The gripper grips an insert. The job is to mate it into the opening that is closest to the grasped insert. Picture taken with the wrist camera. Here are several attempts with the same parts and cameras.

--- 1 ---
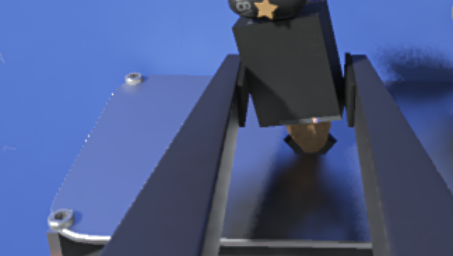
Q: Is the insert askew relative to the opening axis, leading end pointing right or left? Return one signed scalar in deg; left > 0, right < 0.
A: -15
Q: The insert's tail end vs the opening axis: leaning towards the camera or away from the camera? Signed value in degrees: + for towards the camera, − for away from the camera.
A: -3
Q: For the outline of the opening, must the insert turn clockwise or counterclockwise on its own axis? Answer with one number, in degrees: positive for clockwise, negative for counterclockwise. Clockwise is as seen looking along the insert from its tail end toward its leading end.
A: -11
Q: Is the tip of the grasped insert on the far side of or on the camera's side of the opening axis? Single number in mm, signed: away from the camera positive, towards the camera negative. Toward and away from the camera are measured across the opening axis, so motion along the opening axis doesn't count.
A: -4.7
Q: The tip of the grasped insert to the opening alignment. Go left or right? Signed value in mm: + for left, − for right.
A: +1.0
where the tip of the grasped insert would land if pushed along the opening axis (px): [313, 149]

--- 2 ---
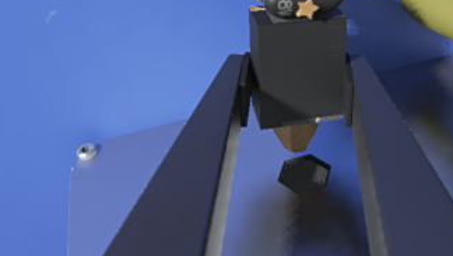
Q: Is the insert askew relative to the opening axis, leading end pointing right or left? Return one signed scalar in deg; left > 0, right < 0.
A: +5
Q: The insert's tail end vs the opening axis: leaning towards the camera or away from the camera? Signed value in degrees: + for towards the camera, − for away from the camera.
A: -7
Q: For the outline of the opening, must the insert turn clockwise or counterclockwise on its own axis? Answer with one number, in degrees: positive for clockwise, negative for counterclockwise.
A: -3
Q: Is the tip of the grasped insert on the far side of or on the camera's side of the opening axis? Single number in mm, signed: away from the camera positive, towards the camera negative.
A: +6.7
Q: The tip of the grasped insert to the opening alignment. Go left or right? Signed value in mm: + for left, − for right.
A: -1.8
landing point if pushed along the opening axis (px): [297, 158]

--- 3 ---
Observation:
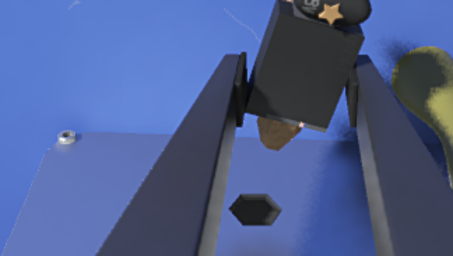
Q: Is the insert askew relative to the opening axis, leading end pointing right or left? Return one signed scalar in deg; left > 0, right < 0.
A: +11
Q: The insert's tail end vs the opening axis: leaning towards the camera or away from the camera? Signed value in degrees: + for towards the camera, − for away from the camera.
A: -1
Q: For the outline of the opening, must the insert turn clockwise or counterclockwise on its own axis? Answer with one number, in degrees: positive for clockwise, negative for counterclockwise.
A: -4
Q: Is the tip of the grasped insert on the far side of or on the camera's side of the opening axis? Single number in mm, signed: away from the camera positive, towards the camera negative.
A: +3.7
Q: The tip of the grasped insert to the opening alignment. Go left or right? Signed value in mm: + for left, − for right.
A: +2.3
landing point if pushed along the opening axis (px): [263, 202]

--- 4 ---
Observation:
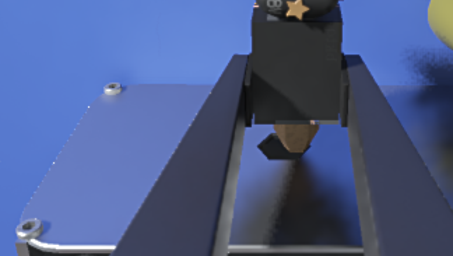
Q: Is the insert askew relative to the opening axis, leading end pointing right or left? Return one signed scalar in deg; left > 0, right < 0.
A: 0
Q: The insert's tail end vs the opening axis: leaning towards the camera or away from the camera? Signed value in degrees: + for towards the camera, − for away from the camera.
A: 0
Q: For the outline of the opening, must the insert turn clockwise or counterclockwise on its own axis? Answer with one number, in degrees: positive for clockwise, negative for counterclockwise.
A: 0
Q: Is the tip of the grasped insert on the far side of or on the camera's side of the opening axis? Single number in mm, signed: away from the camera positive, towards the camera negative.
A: -3.6
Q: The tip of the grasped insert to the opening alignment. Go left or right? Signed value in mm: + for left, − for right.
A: +3.9
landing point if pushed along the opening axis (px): [296, 152]

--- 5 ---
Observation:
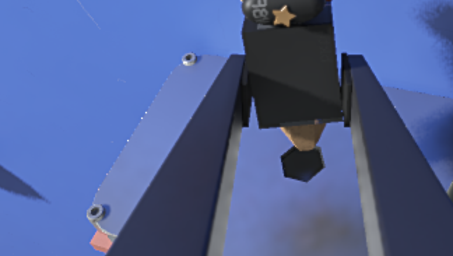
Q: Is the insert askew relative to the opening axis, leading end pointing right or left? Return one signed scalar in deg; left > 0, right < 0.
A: +4
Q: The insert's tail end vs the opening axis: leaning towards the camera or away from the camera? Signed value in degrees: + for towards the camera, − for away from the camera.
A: -17
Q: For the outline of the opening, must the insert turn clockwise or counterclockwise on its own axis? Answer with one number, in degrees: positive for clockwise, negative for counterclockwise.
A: +21
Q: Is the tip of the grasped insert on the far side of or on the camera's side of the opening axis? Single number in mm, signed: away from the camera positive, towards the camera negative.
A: -11.3
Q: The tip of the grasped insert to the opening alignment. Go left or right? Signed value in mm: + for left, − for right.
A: +2.5
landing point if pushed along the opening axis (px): [315, 186]

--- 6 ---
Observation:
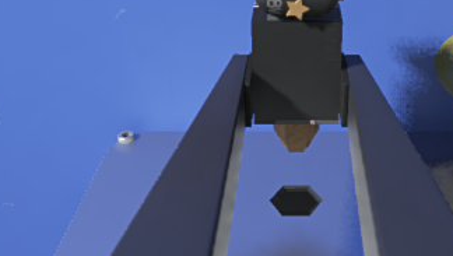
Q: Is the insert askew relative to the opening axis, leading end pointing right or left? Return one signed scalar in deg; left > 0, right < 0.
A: 0
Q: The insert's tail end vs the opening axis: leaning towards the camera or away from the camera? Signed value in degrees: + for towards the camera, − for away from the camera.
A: 0
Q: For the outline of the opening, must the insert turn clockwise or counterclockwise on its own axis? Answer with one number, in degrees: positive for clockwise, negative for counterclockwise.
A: 0
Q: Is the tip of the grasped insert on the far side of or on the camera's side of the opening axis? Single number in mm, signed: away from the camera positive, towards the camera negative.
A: 0.0
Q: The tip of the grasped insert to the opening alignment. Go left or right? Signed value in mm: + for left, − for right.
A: 0.0
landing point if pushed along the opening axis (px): [296, 200]

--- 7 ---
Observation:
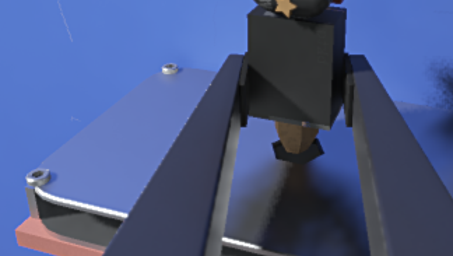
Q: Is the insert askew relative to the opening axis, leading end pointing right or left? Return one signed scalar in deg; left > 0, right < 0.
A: 0
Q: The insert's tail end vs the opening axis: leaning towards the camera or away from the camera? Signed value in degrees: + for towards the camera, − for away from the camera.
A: 0
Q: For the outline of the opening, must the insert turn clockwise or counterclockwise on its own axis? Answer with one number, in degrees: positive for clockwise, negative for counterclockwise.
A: 0
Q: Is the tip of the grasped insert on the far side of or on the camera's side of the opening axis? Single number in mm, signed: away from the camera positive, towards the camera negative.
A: +0.1
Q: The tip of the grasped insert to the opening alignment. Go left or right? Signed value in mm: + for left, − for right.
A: -0.6
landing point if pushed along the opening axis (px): [295, 148]

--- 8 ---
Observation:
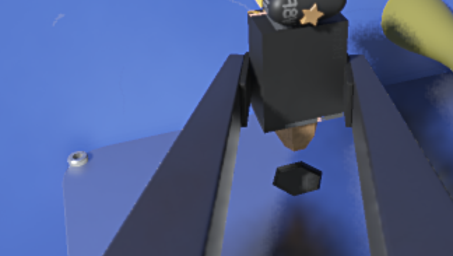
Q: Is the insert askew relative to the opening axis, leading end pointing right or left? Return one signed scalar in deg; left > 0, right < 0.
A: 0
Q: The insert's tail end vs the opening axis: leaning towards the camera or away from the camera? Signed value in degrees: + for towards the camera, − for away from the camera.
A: +2
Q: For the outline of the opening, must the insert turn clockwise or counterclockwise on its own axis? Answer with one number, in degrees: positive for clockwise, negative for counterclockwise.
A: -2
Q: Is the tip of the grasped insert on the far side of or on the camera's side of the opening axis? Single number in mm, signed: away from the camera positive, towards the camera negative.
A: +1.6
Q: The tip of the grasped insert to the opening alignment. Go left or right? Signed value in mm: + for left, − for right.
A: -0.6
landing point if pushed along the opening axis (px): [295, 174]
